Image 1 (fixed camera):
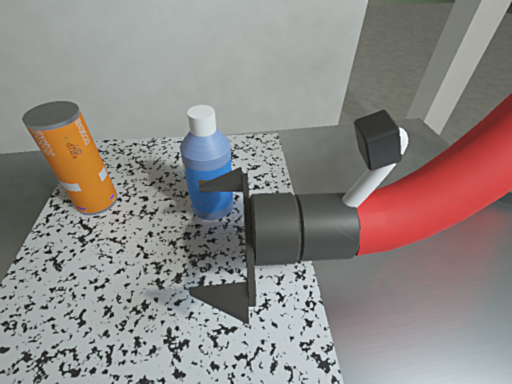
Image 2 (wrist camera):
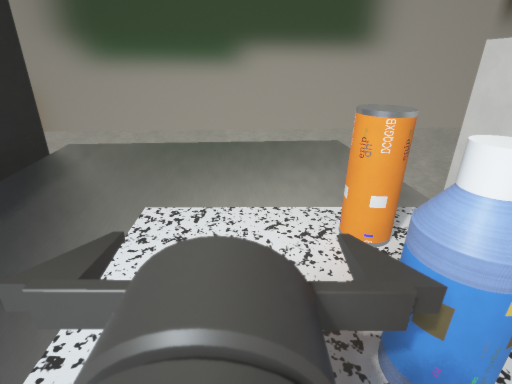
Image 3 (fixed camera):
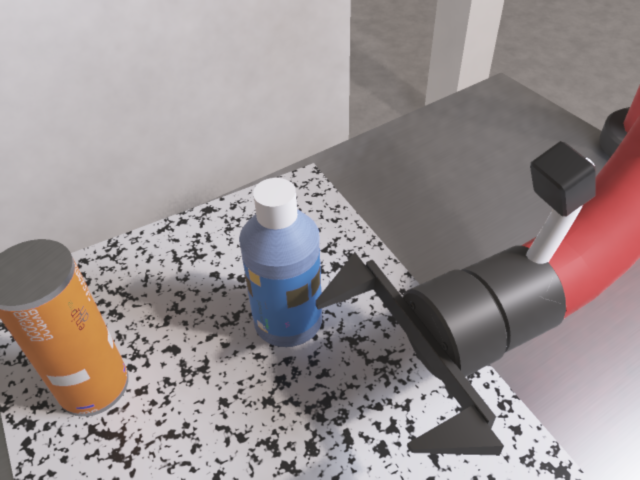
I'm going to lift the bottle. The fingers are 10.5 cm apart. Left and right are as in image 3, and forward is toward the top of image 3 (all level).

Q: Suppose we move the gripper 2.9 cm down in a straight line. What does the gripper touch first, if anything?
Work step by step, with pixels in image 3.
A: Path of the gripper's tip: [358, 370] to [357, 394]
Height above the table: 9.2 cm to 6.3 cm
Nothing is in the way.
Answer: Nothing
